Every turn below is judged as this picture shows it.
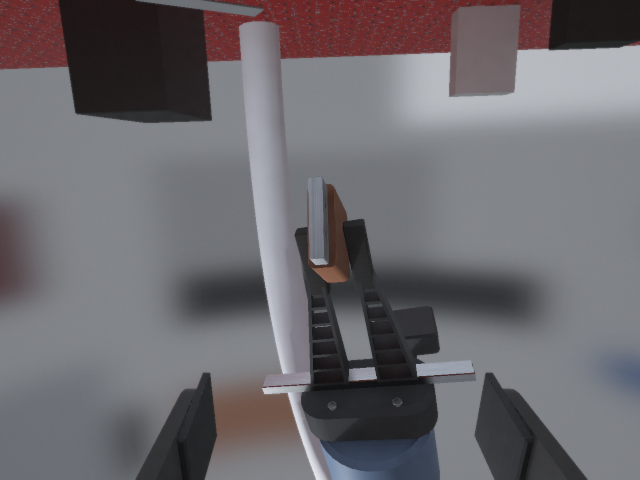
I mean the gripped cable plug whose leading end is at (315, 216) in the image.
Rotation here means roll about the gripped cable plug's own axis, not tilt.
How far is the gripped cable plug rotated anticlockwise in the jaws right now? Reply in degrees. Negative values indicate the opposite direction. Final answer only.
-3
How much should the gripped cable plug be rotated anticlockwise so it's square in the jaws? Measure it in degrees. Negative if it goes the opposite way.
3
